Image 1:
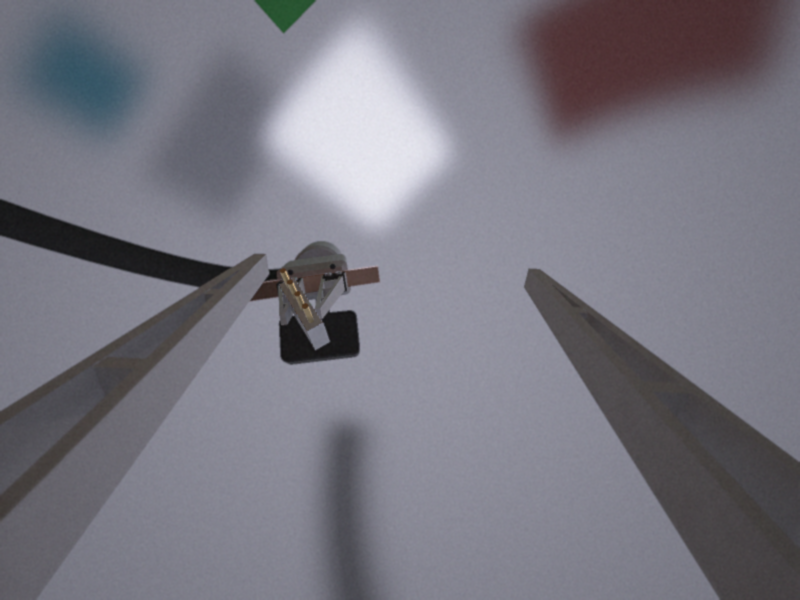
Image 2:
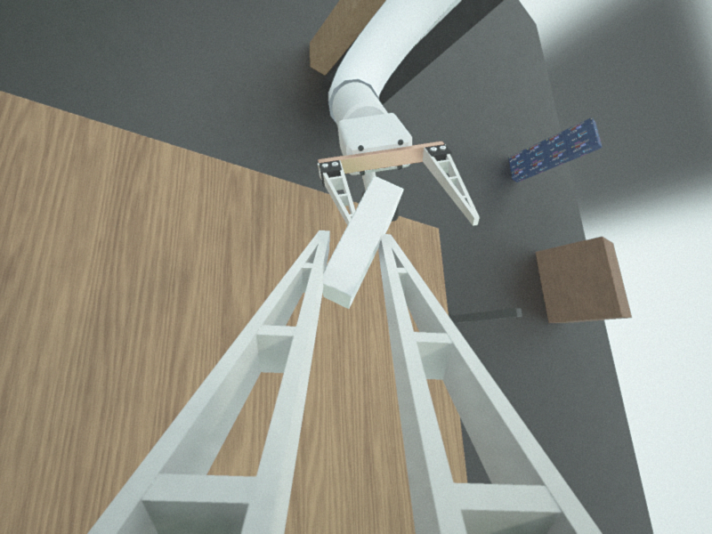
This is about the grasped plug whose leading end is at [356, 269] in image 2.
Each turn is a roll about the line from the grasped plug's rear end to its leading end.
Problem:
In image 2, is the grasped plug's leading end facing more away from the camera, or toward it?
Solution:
away
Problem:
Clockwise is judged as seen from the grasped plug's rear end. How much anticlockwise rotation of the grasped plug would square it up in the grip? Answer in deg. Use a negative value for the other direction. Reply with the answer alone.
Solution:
23
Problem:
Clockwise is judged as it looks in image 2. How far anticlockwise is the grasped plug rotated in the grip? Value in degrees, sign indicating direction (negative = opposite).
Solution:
-23
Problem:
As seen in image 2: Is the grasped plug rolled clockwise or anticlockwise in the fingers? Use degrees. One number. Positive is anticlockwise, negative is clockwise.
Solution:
-23
